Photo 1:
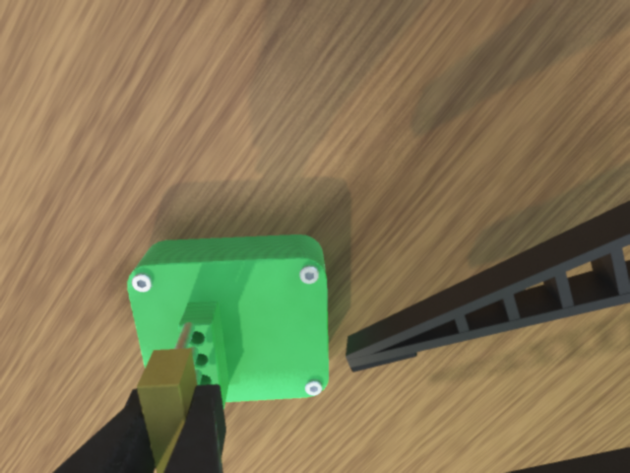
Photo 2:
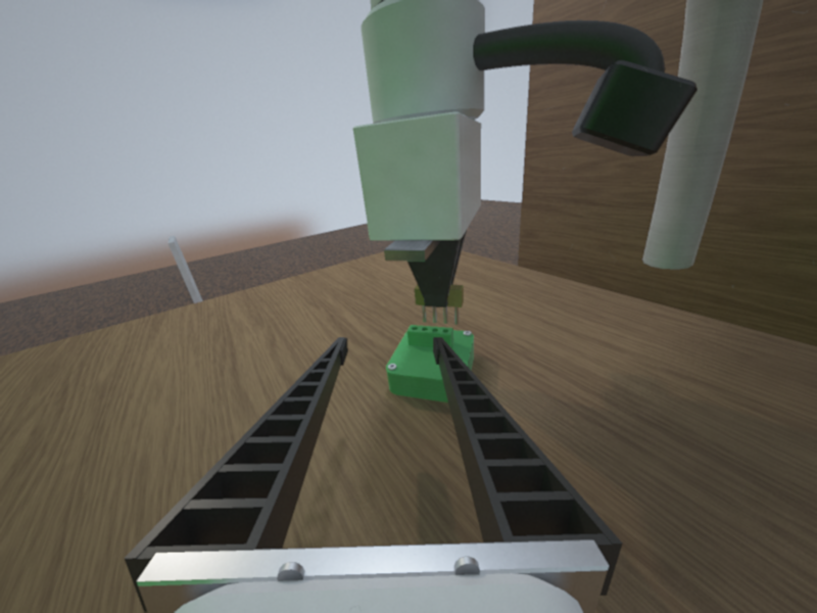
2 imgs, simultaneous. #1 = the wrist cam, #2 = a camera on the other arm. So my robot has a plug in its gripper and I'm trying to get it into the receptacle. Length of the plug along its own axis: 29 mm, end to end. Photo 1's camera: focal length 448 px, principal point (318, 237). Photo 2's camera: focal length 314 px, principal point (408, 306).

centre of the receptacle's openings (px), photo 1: (201, 371)
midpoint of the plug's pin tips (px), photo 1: (194, 362)
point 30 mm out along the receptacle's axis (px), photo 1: (178, 452)
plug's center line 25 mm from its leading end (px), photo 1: (173, 431)
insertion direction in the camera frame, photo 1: [-0.05, -0.39, 0.92]
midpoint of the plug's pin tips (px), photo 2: (440, 322)
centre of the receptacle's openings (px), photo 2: (429, 329)
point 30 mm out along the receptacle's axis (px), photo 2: (427, 292)
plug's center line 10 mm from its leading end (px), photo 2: (439, 310)
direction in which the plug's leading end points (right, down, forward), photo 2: [0.10, 0.89, 0.44]
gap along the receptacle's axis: 6.7 mm
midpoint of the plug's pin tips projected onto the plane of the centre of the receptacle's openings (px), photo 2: (441, 330)
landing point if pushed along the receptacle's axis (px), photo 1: (199, 348)

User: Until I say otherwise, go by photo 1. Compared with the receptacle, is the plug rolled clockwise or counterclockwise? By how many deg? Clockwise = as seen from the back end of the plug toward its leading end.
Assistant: 0 degrees

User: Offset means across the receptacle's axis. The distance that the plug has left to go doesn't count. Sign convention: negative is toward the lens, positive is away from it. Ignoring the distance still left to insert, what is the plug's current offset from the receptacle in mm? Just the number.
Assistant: -8.2

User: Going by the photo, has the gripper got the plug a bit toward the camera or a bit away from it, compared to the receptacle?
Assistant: A bit toward the camera, 8.2 mm.
